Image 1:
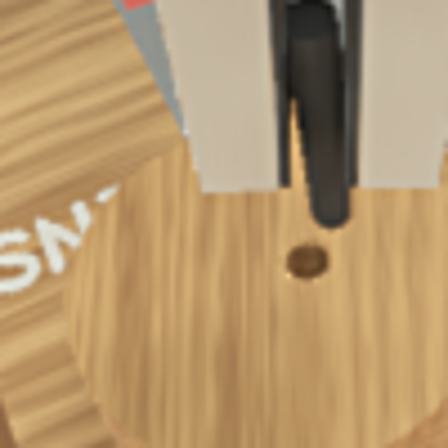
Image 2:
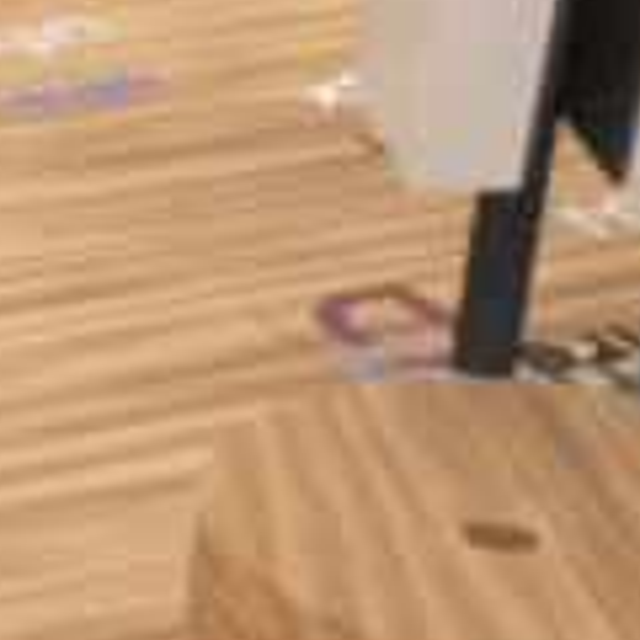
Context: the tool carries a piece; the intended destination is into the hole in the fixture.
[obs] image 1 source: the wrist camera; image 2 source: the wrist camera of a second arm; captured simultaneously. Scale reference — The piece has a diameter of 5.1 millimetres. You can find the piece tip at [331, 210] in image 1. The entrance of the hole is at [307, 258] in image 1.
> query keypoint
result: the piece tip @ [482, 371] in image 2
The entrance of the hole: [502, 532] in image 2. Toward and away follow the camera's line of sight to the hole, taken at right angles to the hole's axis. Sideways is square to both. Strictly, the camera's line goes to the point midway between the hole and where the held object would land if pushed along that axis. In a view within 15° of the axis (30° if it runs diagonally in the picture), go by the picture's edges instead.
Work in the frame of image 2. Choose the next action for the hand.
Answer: Tilt the piece's rear end 11° to the near side, pivoting on its lower end. Move the piece 3.9 mm right and 1.1 mm to the near side. Then guide it straight in.
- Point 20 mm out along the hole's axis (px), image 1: [301, 164]
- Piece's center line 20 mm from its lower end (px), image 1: [322, 128]
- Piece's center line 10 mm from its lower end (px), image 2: [502, 250]
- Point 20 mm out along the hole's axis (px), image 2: [547, 311]
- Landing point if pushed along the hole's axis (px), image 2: [453, 519]
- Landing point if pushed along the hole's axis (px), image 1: [332, 272]
